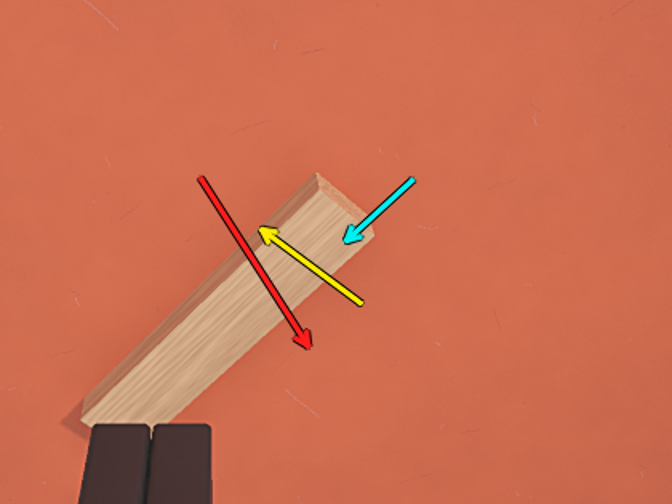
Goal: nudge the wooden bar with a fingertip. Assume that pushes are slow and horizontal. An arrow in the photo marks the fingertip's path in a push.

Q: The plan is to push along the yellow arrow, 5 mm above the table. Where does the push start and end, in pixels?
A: From (360, 303) to (261, 229)

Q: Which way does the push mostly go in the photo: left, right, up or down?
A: left

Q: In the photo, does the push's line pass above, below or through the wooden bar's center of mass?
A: Above it

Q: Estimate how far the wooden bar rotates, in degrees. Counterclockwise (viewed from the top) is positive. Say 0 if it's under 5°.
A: 31
